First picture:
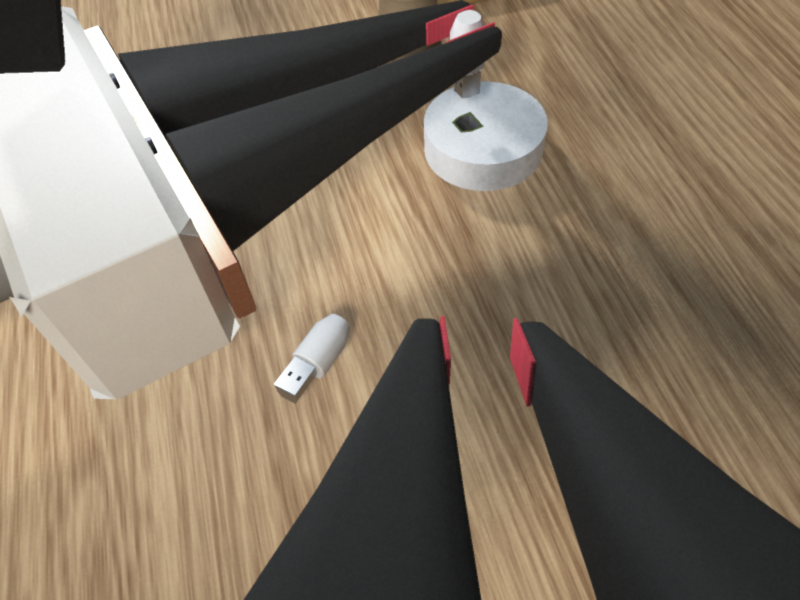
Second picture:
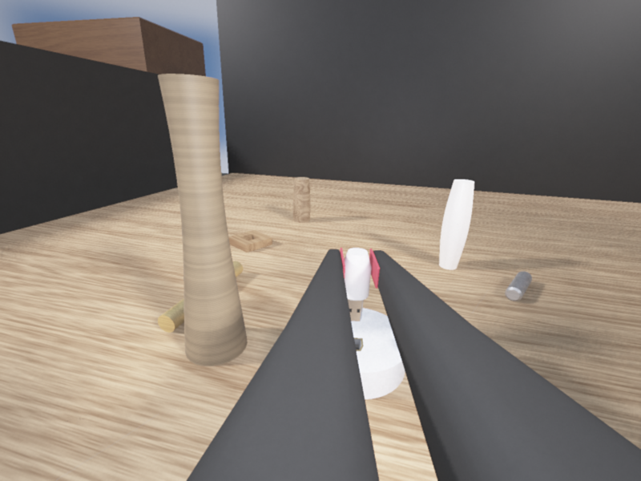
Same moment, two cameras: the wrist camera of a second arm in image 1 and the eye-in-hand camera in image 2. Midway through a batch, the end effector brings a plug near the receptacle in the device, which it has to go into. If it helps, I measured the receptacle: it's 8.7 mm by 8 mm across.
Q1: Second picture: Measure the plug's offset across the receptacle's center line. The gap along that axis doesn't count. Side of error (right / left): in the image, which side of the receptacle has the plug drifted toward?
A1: Left

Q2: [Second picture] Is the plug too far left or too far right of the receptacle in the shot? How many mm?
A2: Left, 1 mm

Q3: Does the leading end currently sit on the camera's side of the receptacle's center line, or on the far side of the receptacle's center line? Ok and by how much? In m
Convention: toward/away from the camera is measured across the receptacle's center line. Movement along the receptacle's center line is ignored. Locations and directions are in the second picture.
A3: 0.000 m

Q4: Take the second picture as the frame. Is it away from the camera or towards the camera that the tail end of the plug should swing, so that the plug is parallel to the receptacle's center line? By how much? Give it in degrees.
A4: 0°
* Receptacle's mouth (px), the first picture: (466, 123)
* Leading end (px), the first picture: (466, 91)
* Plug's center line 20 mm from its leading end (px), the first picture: (467, 46)
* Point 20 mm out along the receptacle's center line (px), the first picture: (468, 82)
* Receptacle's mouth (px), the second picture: (352, 344)
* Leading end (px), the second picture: (352, 316)
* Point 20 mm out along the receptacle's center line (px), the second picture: (355, 307)
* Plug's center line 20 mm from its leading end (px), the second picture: (355, 277)
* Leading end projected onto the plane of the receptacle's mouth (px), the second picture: (350, 344)
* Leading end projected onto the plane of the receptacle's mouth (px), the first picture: (464, 122)
